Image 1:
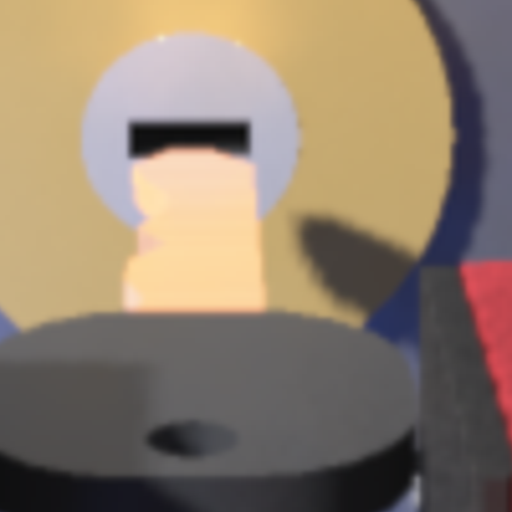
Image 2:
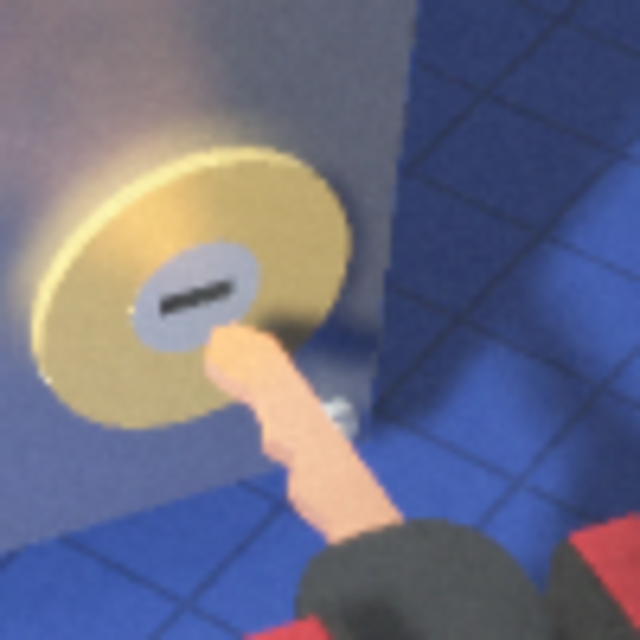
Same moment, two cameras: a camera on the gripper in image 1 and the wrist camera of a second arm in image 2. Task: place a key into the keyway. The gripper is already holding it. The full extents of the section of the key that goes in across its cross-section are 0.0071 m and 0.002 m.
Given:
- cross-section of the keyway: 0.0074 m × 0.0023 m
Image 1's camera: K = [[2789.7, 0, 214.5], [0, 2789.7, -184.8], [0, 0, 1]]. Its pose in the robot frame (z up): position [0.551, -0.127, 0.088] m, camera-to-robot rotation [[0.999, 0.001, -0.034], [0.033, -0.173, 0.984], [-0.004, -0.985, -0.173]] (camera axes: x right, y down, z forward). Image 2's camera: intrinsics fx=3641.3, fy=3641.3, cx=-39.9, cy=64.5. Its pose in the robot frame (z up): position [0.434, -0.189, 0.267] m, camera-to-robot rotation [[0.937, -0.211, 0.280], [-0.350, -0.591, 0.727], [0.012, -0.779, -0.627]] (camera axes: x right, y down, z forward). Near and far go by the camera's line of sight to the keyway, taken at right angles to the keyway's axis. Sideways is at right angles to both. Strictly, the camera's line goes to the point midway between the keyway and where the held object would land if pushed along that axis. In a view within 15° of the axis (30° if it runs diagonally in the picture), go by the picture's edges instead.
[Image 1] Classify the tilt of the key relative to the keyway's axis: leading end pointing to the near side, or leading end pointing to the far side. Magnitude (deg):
0°
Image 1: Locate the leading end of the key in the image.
(190, 166)
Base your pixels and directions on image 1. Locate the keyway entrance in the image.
(190, 138)
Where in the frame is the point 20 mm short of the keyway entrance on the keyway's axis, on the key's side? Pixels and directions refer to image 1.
(190, 246)
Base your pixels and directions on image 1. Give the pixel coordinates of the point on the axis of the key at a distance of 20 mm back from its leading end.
(191, 282)
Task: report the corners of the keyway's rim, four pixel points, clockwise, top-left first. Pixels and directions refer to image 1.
(128, 121), (251, 120), (251, 156), (129, 157)
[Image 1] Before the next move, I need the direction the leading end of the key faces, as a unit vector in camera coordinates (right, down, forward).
[-0.01, -0.17, 0.98]
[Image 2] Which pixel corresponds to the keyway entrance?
(196, 297)
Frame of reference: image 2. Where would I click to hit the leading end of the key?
(222, 334)
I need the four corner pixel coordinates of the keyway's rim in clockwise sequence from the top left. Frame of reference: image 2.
(160, 298), (233, 277), (231, 296), (159, 316)
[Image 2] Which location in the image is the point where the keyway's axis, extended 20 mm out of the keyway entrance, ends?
(295, 438)
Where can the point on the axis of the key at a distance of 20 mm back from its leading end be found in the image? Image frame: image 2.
(323, 479)
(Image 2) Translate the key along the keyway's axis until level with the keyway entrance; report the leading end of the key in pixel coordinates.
(196, 297)
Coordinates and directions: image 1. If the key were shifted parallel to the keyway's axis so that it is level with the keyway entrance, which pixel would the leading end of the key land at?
(190, 140)
